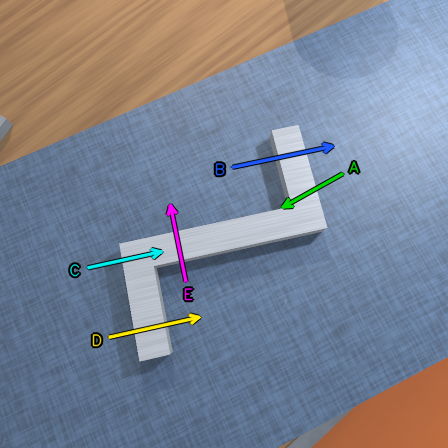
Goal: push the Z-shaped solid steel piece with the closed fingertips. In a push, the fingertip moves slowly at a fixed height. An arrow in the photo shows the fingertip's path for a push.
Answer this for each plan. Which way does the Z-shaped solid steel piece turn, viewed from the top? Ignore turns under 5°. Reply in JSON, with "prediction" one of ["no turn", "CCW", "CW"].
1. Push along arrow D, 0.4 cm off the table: {"prediction": "CCW"}
